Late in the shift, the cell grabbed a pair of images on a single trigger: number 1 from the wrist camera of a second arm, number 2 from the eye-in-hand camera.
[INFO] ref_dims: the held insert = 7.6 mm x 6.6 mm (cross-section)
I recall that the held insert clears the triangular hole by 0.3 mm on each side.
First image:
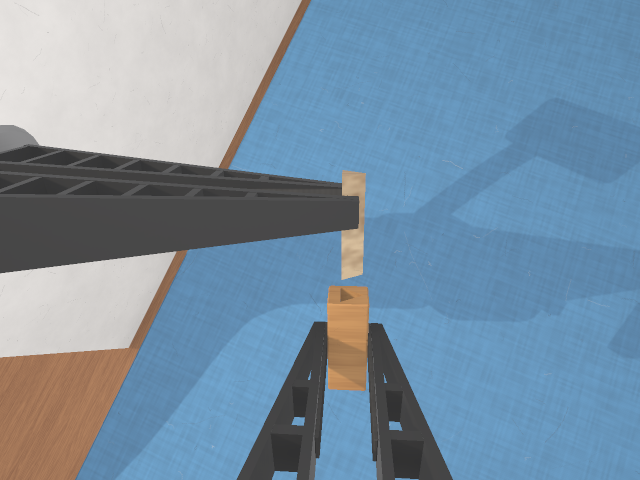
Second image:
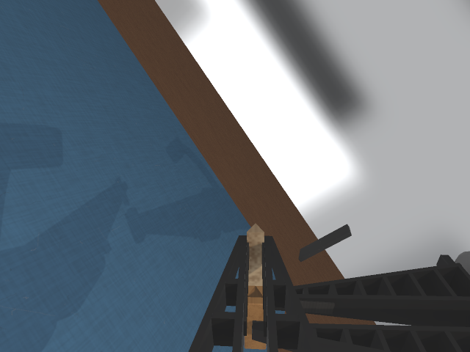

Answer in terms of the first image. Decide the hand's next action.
It's lined up and straight, so slide it straight in.
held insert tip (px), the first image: [348, 274]
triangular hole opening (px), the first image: [348, 294]
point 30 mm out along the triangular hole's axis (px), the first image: [349, 206]
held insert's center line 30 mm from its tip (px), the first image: [349, 181]
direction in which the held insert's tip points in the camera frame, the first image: [0.02, 0.91, 0.41]
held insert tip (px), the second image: [255, 282]
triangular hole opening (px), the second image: [255, 293]
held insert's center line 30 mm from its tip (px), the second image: [255, 233]
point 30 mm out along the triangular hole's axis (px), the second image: [255, 246]
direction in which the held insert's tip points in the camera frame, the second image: [0.03, 0.89, 0.45]
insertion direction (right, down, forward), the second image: [0.03, 0.89, 0.45]
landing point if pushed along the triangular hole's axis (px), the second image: [255, 293]
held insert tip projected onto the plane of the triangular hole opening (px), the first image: [348, 294]
